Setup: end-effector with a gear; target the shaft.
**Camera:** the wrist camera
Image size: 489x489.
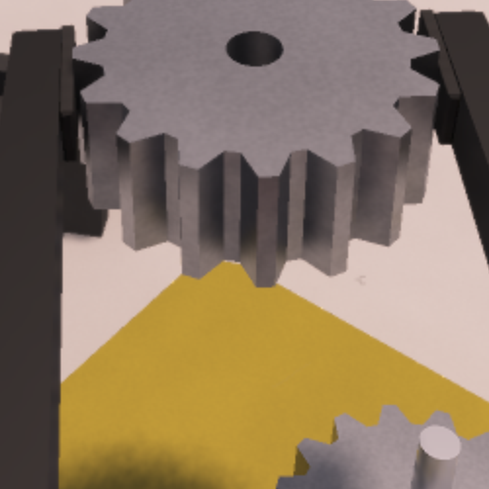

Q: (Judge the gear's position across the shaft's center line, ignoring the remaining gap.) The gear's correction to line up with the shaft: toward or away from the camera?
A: Toward
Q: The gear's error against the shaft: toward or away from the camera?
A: Away
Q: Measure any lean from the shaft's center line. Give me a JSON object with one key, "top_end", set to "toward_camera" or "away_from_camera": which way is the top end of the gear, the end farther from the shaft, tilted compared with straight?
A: {"top_end": "toward_camera"}
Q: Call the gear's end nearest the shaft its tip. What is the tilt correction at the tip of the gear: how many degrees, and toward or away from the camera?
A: 4° toward the camera
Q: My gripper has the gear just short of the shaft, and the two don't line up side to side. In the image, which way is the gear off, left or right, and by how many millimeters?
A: Left, 28.1 mm
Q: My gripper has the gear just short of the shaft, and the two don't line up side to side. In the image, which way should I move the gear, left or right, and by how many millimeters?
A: Right, 28.1 mm
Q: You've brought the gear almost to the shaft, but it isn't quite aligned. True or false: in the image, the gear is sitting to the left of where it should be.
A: True
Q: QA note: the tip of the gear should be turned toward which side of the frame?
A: Left
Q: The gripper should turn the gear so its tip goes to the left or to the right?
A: So the tip goes to the left.
